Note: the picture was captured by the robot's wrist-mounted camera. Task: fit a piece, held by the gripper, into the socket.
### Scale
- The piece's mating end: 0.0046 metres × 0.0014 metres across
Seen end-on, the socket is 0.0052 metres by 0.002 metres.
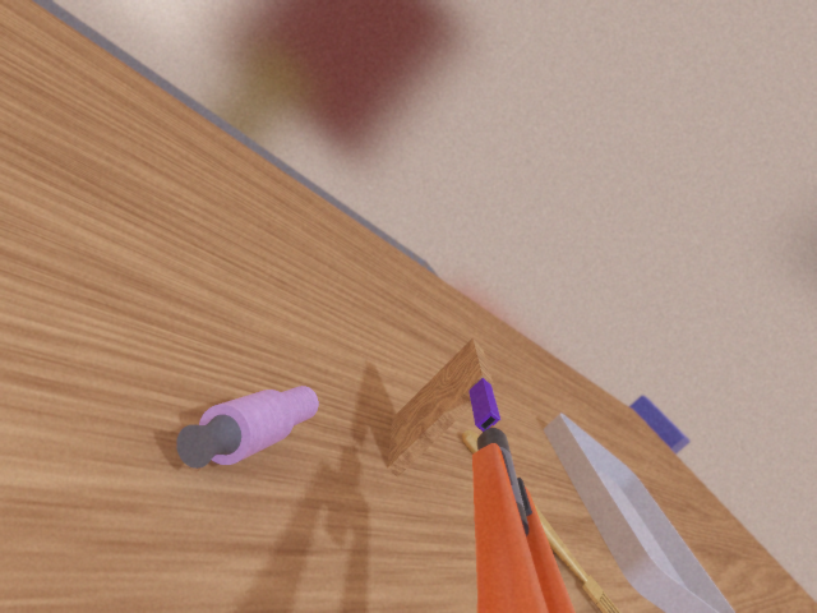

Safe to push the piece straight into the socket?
Yes. It's lined up and straight, so guide it straight in.
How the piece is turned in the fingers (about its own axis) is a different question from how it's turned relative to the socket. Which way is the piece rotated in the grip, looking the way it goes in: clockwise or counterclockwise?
counterclockwise
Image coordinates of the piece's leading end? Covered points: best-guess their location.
x=489, y=429
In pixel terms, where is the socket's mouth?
x=488, y=422
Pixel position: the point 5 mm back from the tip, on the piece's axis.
x=490, y=436
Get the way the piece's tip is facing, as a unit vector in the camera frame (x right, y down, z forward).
[0.03, -0.27, 0.96]
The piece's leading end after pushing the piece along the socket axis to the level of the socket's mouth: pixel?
x=487, y=423
